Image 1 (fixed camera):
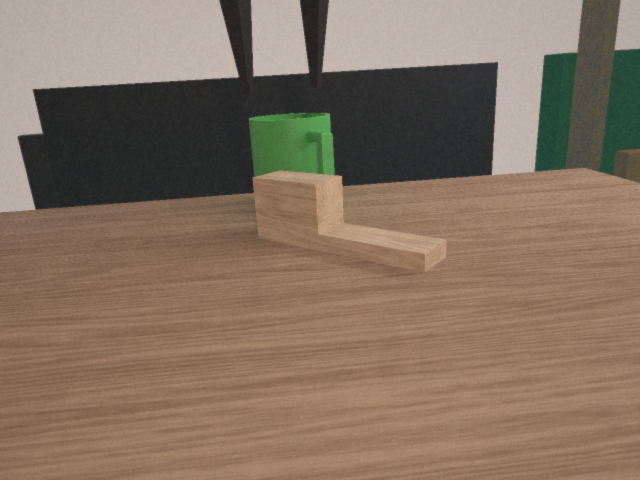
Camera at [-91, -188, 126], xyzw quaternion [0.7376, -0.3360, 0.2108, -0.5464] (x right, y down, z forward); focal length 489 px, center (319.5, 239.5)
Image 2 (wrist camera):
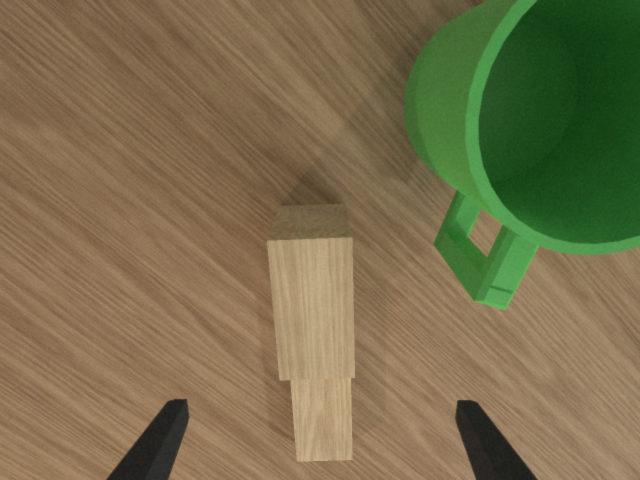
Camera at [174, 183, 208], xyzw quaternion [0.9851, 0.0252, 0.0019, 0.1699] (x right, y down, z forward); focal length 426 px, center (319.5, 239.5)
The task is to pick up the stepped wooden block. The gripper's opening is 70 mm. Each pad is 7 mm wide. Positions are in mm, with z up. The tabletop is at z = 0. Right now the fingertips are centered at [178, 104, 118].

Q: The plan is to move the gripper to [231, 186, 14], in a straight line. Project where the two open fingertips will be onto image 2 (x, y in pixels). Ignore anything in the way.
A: [375, 87] and [538, 87]

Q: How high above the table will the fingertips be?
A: 14 mm

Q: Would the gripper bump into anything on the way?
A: Yes.

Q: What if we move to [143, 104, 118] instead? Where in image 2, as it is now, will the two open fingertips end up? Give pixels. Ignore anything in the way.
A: [54, 402] and [322, 402]

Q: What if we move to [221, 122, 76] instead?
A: [349, 283] and [554, 284]

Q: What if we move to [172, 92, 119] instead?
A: [166, 445] and [428, 445]

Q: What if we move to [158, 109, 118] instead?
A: [109, 388] and [381, 388]
